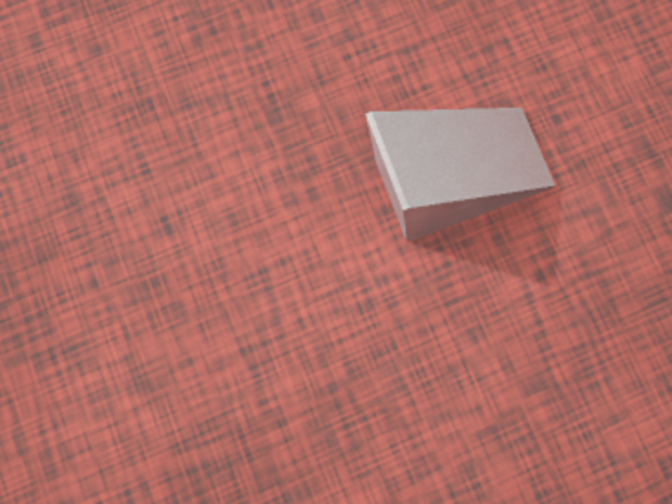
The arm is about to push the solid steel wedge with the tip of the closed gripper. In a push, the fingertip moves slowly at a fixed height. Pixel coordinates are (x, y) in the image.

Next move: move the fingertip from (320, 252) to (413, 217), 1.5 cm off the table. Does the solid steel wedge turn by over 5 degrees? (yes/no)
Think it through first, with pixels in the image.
In the image, it goes mostly right.
The center of mass is at (444, 169).
The push's line passes below the center of mass.
Pushing right, below the center of mass, turns it counterclockwise.
Answer: yes
